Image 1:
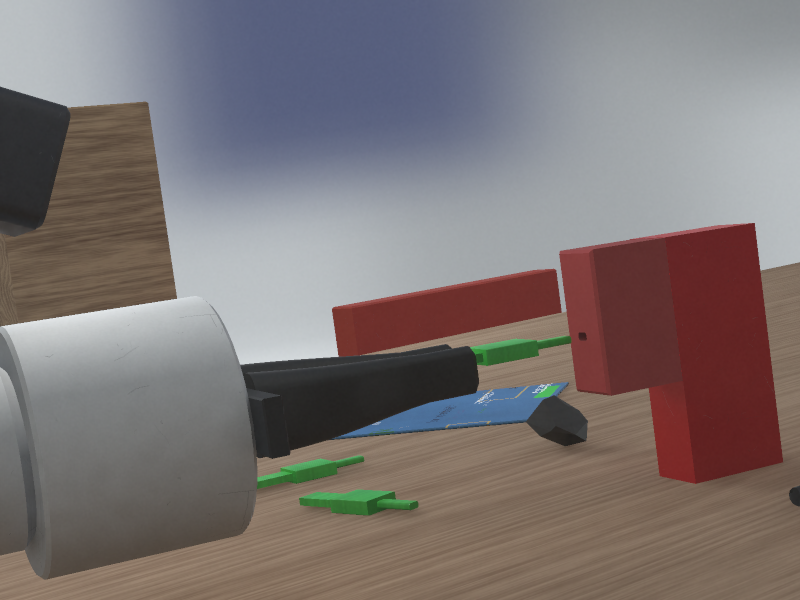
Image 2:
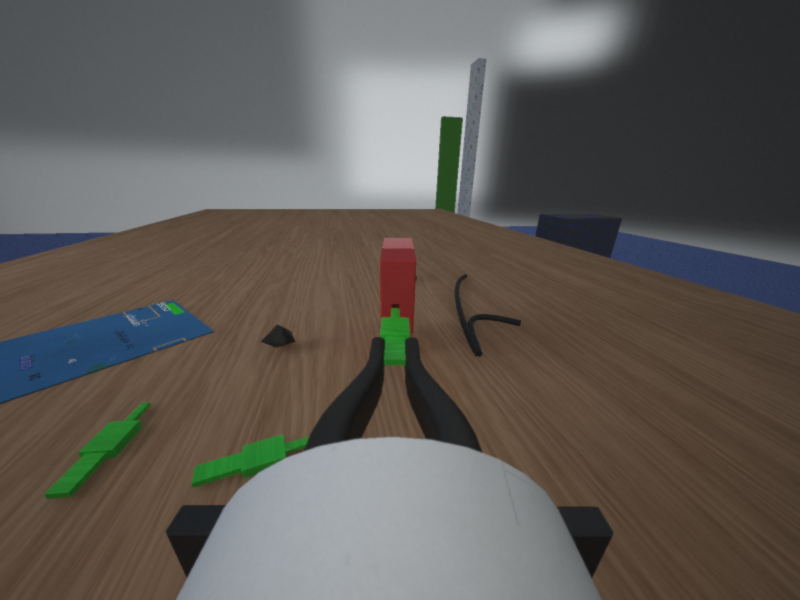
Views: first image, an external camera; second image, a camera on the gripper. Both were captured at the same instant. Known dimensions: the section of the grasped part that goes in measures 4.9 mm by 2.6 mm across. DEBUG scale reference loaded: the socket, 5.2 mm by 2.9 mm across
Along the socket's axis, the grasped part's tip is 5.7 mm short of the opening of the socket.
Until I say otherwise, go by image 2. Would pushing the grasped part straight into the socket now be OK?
Yes. It's lined up and straight, so guide it straight in.
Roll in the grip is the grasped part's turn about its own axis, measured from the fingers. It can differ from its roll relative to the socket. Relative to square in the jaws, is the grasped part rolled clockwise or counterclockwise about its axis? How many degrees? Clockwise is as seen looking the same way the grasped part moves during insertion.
Can't tell exactly from this view: probably between 12° clockwise and 17° counterclockwise. A closer look or another angle would help.
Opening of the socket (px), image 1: x=582, y=336
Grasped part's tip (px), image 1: x=567, y=339
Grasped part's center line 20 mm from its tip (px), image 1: x=515, y=349
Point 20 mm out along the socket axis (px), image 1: x=530, y=346
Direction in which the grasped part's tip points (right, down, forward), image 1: [0.91, -0.15, 0.40]
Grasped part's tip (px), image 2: x=395, y=310
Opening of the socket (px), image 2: x=395, y=306
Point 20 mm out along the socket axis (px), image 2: x=395, y=320
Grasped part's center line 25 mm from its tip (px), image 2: x=395, y=330
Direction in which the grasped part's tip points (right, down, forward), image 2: [-0.01, -0.38, 0.92]
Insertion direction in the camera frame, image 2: [-0.01, -0.38, 0.92]
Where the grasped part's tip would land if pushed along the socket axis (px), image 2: x=395, y=306
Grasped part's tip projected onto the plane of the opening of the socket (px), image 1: x=582, y=336
